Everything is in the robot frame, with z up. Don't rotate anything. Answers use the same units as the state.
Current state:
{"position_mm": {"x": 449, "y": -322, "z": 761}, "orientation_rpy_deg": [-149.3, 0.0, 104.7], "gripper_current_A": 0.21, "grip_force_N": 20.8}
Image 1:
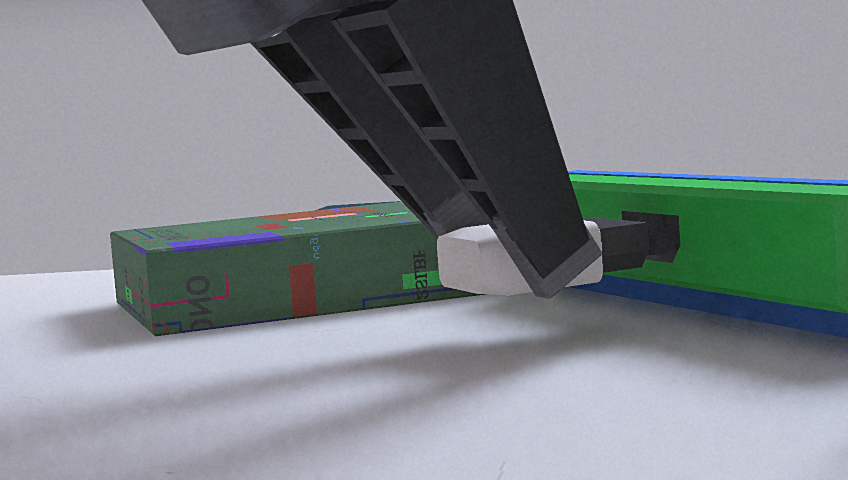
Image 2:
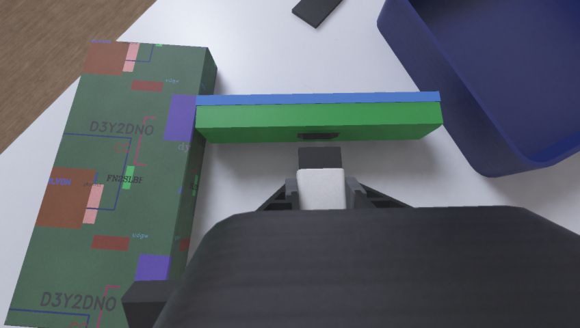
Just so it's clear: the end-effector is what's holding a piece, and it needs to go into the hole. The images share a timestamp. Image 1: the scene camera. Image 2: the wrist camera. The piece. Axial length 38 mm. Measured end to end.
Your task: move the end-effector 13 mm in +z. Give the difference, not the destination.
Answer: {"x": 0, "y": 0, "z": 13}
